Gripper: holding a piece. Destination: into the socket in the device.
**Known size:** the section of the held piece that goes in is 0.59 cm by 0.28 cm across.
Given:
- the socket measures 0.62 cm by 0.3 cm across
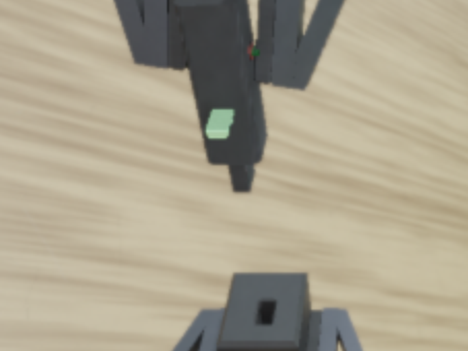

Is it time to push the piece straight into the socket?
Yes. It's lined up and straight, so slide it straight in.

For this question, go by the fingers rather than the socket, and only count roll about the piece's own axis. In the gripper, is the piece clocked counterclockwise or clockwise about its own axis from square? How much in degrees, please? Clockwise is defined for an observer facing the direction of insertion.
6° counterclockwise

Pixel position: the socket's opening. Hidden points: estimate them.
x=265, y=311

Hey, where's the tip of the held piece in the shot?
x=244, y=182

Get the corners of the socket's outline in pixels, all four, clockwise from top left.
x=259, y=300, x=275, y=300, x=271, y=323, x=254, y=323

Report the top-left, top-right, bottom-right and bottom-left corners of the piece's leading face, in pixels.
x=238, y=171, x=255, y=171, x=250, y=193, x=232, y=193

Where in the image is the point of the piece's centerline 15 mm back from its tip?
x=228, y=93

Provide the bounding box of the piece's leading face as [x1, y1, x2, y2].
[232, 171, 255, 193]

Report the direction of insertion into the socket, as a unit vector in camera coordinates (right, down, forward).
[0.01, 0.71, 0.70]

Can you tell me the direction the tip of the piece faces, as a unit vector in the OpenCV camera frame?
[0.02, 0.71, 0.70]

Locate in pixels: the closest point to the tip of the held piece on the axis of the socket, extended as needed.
x=243, y=182
